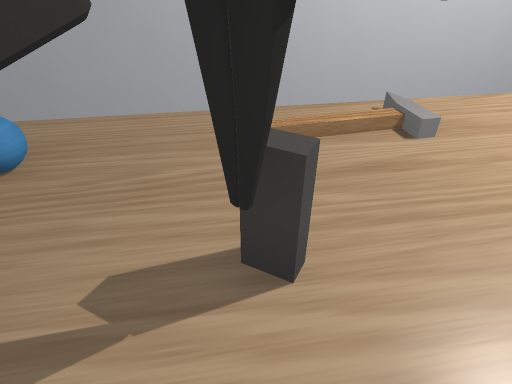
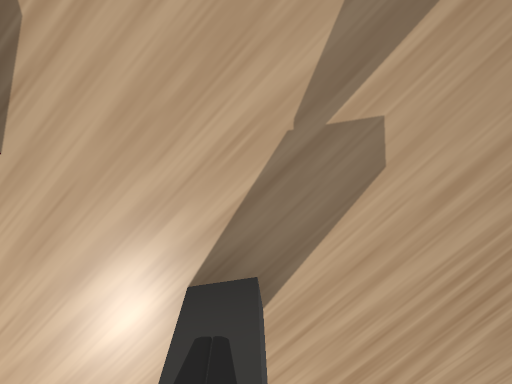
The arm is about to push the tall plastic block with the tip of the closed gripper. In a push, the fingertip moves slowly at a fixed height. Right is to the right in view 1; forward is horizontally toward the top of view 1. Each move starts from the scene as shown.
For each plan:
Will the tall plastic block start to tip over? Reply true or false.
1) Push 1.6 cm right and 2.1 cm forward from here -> true
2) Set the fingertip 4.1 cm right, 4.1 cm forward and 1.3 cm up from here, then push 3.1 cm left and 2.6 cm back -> true
